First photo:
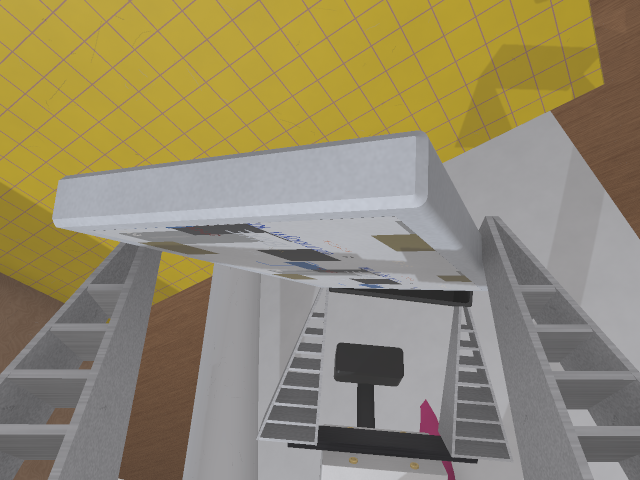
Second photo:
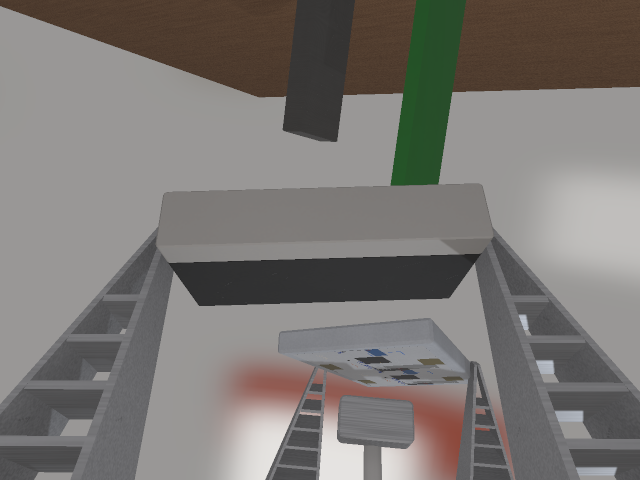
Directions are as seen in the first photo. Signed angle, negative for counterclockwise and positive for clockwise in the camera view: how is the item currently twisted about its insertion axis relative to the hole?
-3.9°
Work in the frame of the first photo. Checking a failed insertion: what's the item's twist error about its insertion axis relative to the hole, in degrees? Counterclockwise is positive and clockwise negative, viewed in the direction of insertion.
3.9°
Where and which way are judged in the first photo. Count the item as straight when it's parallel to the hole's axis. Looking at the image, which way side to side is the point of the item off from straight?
Right
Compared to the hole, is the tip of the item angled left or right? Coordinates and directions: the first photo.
Right.
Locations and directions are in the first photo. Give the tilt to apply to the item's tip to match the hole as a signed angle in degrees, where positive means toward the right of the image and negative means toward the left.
-24.9°
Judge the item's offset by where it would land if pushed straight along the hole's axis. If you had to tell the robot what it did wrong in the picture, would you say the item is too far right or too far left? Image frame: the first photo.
I'd say it's too far left.
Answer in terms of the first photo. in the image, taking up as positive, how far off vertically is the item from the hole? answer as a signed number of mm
+0.8 mm
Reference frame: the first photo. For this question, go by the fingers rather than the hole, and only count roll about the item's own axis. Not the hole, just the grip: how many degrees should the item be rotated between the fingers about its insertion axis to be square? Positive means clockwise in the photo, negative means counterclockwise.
-3.6°
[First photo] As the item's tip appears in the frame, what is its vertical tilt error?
Tip tilted down
